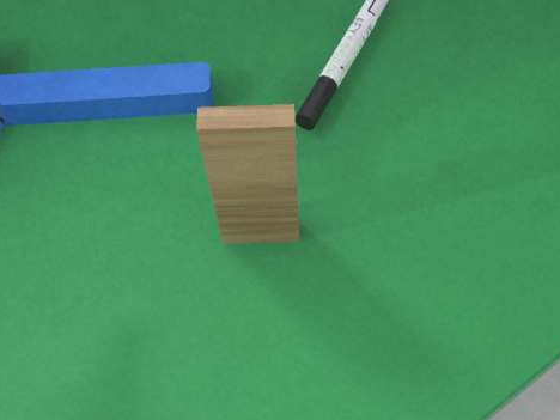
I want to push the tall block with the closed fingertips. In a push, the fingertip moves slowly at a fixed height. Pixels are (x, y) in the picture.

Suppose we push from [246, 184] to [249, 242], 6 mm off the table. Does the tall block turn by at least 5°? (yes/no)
yes
